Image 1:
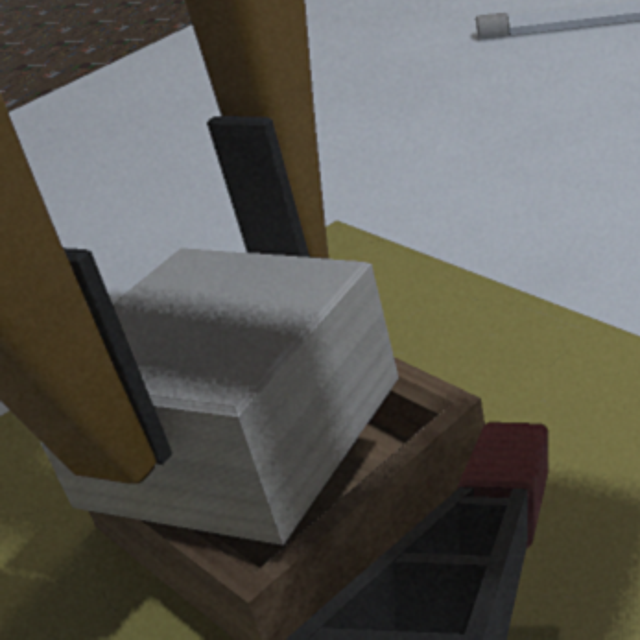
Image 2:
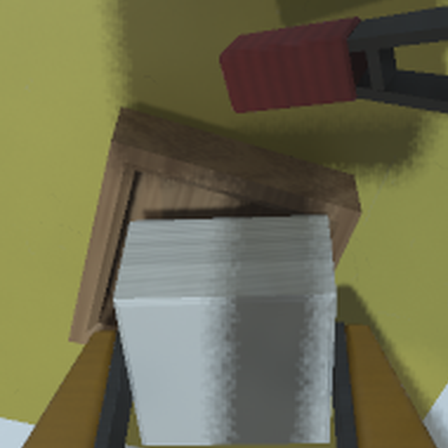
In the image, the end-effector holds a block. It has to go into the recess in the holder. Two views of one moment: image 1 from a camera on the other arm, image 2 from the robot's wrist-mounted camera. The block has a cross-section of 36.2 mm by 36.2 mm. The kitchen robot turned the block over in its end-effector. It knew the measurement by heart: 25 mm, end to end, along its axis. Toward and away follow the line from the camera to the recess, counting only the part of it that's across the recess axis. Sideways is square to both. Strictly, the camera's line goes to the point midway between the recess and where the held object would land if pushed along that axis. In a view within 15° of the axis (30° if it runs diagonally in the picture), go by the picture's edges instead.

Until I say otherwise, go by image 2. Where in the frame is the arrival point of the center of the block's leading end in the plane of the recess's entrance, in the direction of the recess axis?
(233, 286)
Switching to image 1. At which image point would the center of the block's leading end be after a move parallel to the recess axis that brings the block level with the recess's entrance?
(251, 453)
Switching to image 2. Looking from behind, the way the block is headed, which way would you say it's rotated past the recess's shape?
Counterclockwise.
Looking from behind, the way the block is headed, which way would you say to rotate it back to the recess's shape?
Clockwise.
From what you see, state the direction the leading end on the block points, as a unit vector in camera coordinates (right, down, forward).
[0.02, -0.70, 0.72]
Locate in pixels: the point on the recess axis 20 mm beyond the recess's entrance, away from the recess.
(200, 345)
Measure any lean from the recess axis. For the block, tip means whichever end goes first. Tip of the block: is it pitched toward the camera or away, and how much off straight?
Toward, 2°
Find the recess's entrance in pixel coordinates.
(205, 281)
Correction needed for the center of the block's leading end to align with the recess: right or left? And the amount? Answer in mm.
left, 5.8 mm
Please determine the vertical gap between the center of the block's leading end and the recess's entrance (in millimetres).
2.3 mm
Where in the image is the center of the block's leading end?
(233, 293)
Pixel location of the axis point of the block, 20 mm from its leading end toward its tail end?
(230, 361)
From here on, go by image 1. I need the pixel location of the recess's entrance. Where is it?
(279, 430)
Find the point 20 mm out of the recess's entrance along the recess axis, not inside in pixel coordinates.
(250, 334)
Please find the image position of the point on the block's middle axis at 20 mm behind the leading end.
(213, 342)
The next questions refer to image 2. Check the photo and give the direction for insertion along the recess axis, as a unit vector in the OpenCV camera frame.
[0.01, -0.67, 0.74]
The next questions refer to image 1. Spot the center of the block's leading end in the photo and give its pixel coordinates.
(248, 442)
